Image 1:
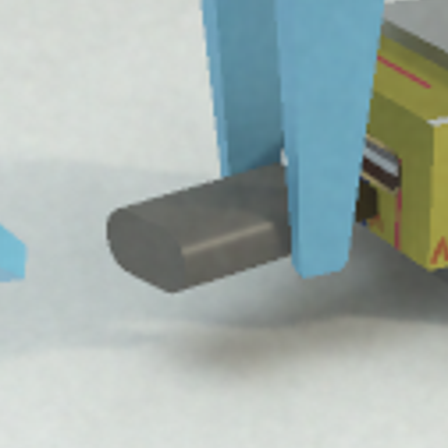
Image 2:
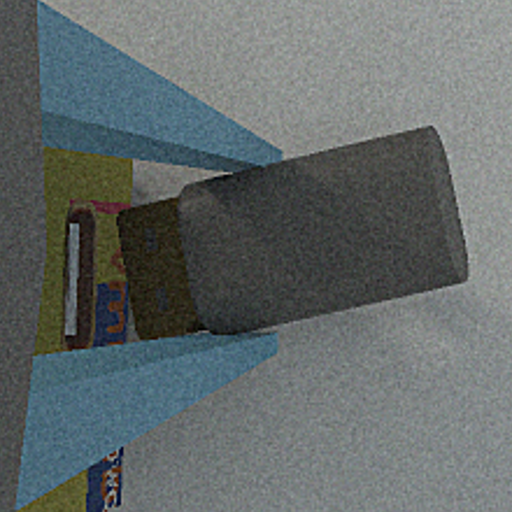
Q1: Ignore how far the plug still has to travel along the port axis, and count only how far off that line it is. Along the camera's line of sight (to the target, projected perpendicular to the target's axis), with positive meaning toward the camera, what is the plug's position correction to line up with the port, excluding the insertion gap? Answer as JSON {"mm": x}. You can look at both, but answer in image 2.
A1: {"mm": 4.1}
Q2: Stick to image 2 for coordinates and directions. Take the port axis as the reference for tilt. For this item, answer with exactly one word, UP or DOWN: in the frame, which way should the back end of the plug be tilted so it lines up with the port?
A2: DOWN
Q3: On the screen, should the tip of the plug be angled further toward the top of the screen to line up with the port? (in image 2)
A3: Yes
